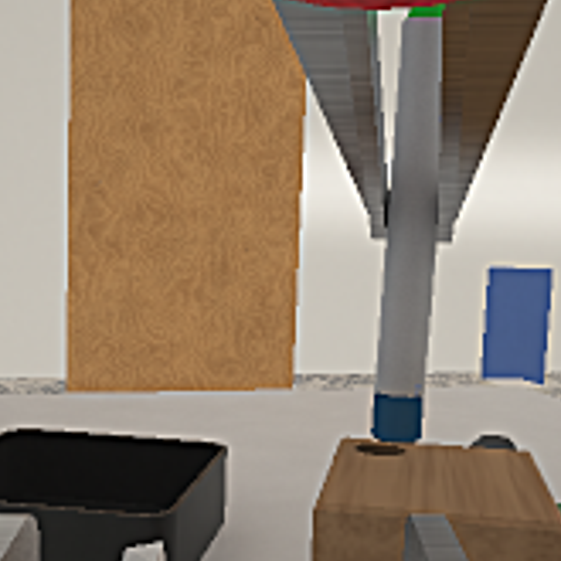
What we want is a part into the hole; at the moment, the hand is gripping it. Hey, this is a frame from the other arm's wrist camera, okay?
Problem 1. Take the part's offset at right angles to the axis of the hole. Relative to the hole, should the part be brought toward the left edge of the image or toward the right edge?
It should be brought toward the left edge.

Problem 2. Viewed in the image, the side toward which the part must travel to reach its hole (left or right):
Left
